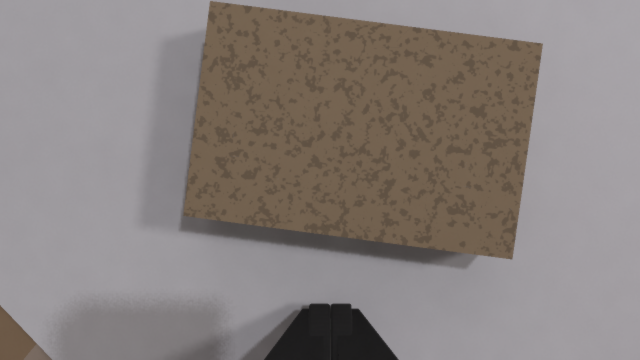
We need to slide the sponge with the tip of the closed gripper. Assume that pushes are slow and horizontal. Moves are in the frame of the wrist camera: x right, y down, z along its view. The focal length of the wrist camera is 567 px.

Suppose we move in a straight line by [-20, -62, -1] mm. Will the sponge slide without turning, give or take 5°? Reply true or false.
false

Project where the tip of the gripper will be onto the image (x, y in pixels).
[267, 136]

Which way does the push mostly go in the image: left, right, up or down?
up

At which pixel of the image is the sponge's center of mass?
[359, 133]

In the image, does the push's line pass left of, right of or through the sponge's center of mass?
Left of it

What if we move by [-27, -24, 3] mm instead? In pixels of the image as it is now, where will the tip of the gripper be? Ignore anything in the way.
[248, 250]
